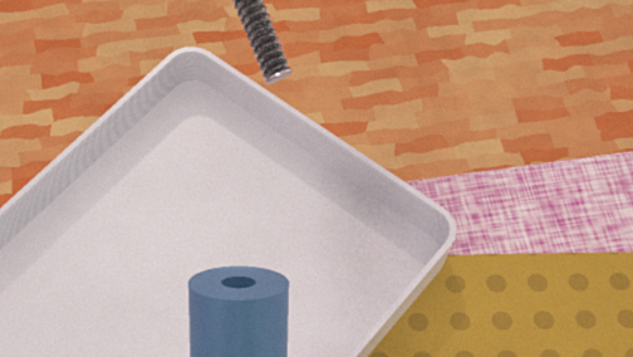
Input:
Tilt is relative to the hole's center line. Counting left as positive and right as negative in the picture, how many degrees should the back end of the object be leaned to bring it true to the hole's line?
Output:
-23°
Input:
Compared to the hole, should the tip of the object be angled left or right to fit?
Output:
Left.
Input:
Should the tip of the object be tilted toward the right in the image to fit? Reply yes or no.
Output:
no
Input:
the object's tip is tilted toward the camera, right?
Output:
yes
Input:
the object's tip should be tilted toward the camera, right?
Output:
no
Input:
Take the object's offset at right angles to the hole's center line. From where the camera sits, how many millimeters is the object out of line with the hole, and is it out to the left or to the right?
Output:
3.9 mm, to the right
